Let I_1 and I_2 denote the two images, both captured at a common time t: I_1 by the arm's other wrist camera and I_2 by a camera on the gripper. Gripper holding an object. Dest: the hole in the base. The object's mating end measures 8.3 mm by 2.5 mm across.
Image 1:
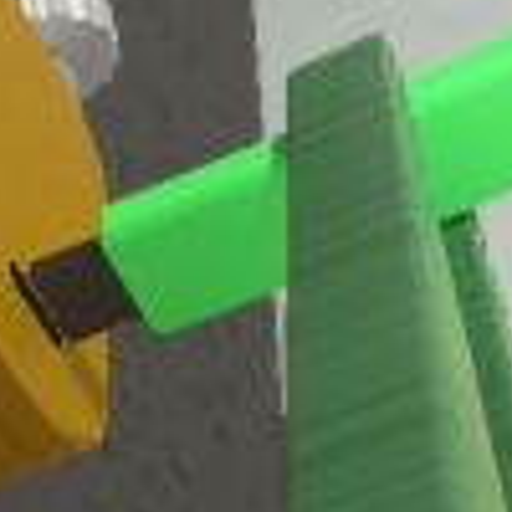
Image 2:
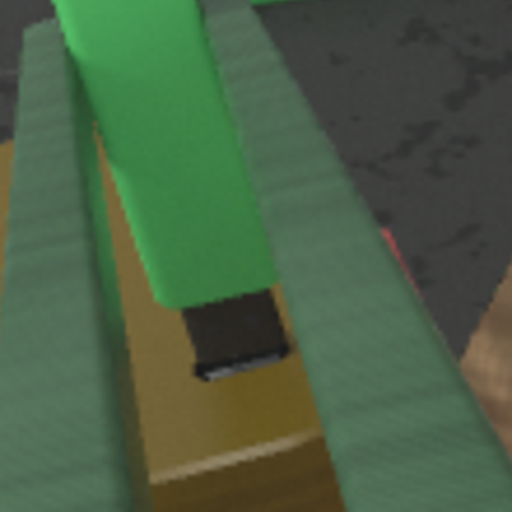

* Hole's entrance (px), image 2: [241, 358]
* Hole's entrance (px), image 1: [36, 306]
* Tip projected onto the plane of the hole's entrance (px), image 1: [38, 308]

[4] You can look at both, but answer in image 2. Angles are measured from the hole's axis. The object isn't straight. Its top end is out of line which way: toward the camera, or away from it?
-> toward

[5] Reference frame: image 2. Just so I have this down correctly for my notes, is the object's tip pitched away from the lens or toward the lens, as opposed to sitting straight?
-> Away
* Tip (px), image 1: [50, 303]
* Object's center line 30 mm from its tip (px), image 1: [395, 163]
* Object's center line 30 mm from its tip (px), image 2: [143, 54]
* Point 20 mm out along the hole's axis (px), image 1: [263, 210]
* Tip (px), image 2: [241, 347]
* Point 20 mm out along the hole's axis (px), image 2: [174, 161]
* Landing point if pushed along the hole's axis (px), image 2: [244, 357]
